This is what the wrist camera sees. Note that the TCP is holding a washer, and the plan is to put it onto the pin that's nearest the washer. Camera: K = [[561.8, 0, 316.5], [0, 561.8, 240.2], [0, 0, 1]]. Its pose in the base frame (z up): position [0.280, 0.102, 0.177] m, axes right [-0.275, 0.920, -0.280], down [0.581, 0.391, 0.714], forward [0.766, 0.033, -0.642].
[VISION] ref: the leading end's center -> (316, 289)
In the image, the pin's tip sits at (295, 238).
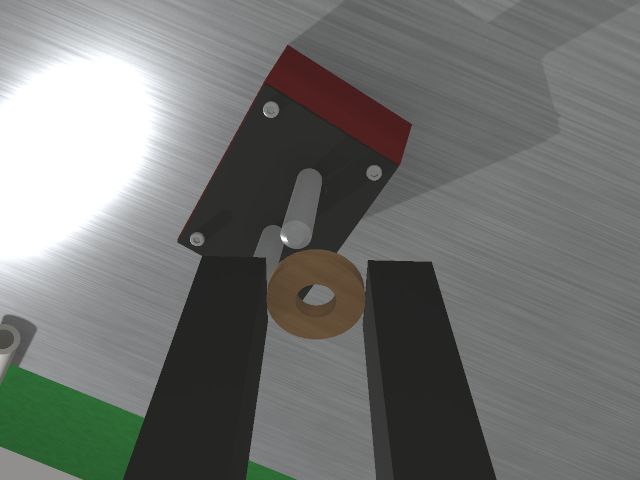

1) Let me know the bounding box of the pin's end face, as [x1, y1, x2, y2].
[286, 230, 303, 245]
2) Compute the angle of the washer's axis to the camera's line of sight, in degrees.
36 degrees
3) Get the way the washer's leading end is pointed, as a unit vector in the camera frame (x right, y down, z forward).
[0.01, -0.51, 0.86]
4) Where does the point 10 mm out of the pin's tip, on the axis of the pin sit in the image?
(290, 257)
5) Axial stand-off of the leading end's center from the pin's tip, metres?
0.024 m
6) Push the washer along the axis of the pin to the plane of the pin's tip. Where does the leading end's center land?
(323, 238)
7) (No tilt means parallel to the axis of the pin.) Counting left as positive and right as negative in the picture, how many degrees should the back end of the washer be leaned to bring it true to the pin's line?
4°
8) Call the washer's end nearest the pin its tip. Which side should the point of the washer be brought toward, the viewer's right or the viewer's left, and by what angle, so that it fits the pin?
The viewer's right, 4°
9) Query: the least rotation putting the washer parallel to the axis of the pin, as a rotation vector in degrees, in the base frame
[4, -3, 2]
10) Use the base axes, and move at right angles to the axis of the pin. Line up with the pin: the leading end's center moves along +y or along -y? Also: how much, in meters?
-y, 0.007 m
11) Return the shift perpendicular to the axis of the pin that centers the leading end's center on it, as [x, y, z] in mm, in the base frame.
[2.2, -6.6, 1.5]
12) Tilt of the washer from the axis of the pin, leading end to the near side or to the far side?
Near side
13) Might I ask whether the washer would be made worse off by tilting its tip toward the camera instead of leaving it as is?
Yes
